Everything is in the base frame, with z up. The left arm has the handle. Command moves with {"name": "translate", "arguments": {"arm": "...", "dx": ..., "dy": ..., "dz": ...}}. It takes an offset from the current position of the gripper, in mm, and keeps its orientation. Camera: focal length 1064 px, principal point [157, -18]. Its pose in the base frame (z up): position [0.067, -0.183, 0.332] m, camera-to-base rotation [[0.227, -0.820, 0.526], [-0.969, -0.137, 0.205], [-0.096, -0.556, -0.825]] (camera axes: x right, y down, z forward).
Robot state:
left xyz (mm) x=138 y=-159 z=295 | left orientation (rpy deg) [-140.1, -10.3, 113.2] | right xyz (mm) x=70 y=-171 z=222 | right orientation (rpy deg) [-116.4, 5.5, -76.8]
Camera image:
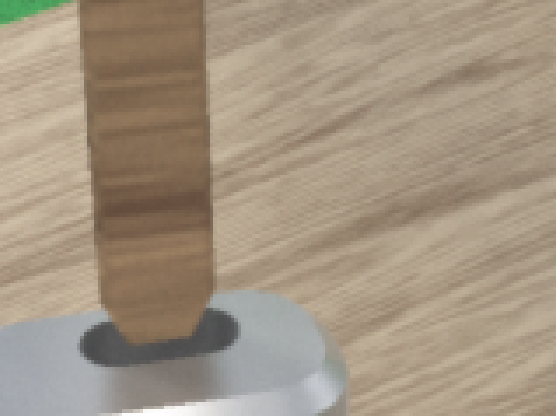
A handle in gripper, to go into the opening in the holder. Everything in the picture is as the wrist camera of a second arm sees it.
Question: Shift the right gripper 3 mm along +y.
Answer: {"name": "translate", "arguments": {"arm": "right", "dx": 0, "dy": 3, "dz": 0}}
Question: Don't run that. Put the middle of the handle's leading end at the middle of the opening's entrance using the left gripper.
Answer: {"name": "translate", "arguments": {"arm": "left", "dx": 0, "dy": 0, "dz": 0}}
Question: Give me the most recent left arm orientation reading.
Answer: [-140.1, -10.3, 113.2]
